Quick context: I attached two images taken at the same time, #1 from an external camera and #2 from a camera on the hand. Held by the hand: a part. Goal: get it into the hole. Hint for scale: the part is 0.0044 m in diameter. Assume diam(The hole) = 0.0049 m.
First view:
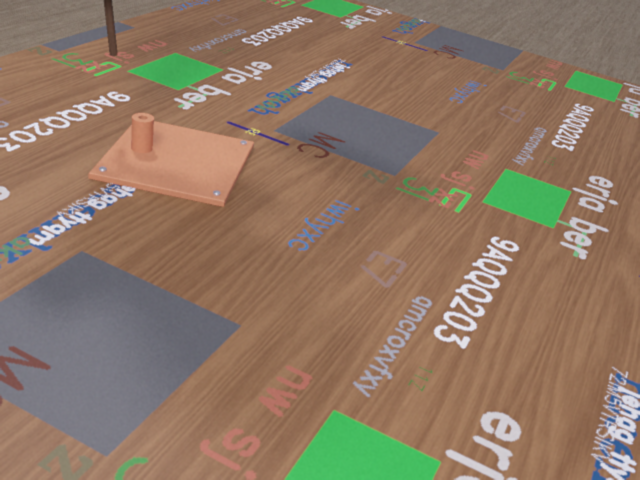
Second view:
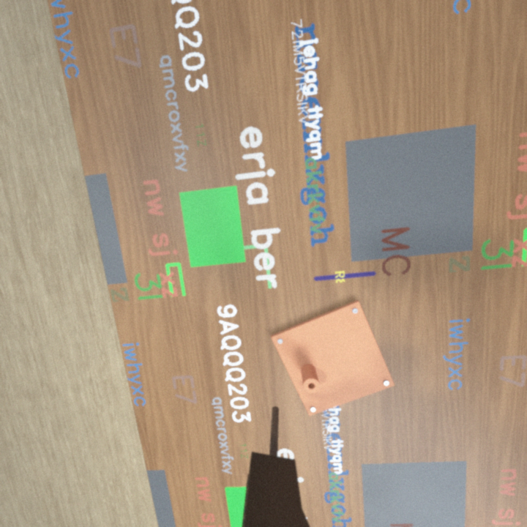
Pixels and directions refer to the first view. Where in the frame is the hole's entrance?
(143, 117)
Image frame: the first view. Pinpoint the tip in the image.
(113, 54)
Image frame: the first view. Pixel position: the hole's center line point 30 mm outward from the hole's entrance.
(145, 65)
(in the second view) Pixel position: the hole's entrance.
(311, 386)
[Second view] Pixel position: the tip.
(275, 409)
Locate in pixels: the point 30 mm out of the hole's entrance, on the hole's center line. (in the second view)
(318, 418)
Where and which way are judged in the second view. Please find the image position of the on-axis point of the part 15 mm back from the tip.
(274, 431)
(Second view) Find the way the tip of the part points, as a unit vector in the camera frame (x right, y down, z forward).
[0.09, -0.29, 0.95]
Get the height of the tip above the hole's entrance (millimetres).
27 mm
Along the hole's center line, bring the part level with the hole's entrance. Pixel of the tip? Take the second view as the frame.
(275, 381)
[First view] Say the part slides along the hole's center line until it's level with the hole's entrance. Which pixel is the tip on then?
(112, 100)
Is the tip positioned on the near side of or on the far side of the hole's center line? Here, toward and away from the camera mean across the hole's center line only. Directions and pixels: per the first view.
Far side
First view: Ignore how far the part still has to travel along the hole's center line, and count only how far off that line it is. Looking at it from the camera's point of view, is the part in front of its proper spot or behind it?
behind
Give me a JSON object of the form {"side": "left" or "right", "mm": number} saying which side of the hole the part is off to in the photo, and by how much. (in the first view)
{"side": "left", "mm": 16}
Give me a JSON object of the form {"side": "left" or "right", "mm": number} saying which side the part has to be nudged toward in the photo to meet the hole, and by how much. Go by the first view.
{"side": "right", "mm": 16}
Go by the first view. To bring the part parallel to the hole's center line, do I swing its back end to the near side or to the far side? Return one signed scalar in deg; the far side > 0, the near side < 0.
4
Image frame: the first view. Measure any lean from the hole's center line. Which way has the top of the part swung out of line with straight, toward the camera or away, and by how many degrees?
Toward the camera, 4°
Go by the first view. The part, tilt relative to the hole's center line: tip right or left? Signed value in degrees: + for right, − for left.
6
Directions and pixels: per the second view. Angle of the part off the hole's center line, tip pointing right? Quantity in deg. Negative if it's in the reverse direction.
2
